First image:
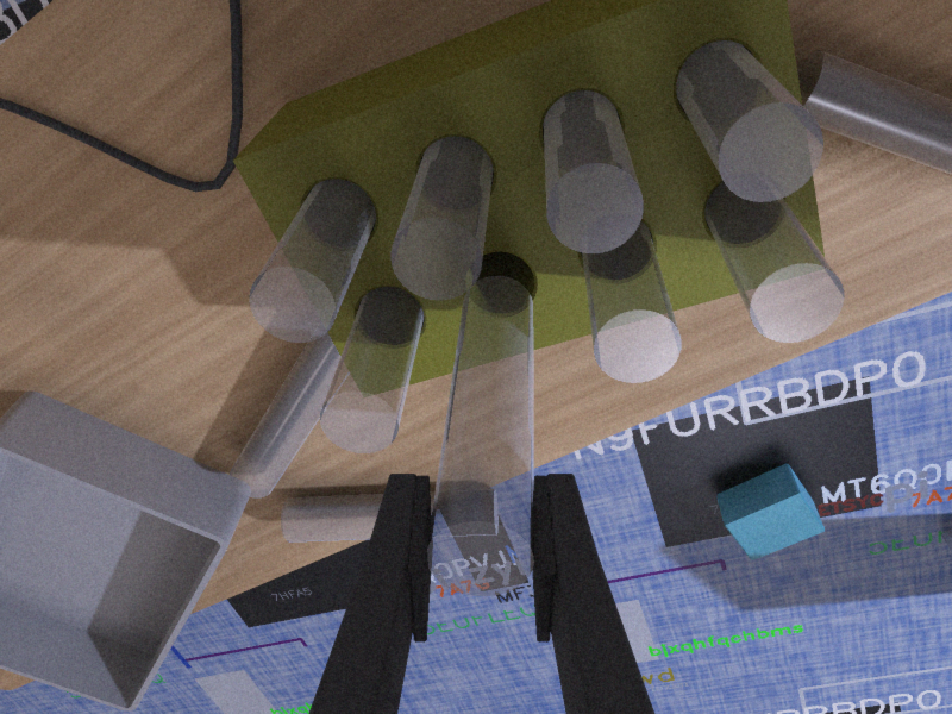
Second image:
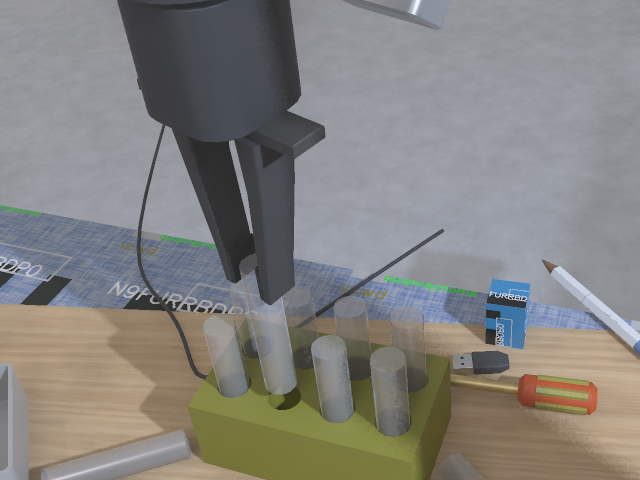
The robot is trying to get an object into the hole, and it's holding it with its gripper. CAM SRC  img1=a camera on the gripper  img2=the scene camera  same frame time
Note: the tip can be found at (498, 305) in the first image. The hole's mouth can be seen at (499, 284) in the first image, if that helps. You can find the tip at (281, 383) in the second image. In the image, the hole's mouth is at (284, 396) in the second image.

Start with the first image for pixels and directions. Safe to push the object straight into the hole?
Yes. It's lined up and straight, so push it straight in.
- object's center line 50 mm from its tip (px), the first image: (488, 434)
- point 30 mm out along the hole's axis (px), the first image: (494, 348)
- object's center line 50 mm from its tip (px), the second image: (267, 313)
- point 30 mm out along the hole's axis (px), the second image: (276, 356)
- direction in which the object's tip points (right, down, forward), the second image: [0.11, 0.79, 0.60]
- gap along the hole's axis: 10.1 mm
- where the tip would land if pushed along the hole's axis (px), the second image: (284, 396)
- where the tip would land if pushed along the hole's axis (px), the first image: (499, 285)
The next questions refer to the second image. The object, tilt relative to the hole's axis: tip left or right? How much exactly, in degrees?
0°
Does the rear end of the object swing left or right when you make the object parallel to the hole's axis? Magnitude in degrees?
0°
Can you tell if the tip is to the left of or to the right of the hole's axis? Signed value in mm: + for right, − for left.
-0.2
